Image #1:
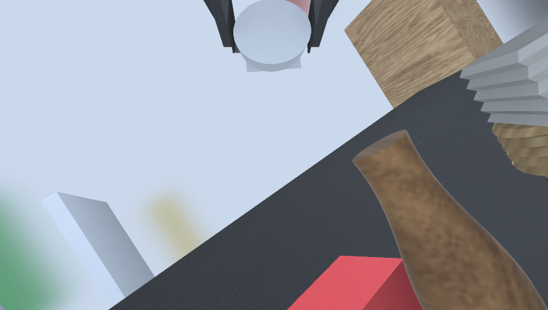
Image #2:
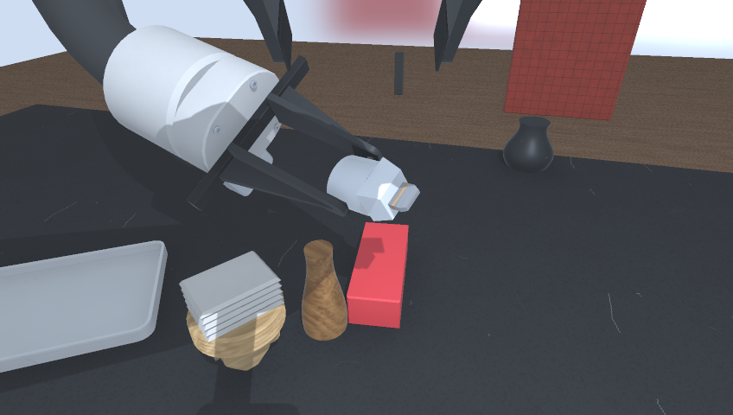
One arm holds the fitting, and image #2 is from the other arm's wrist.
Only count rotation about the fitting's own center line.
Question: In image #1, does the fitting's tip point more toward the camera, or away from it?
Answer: away
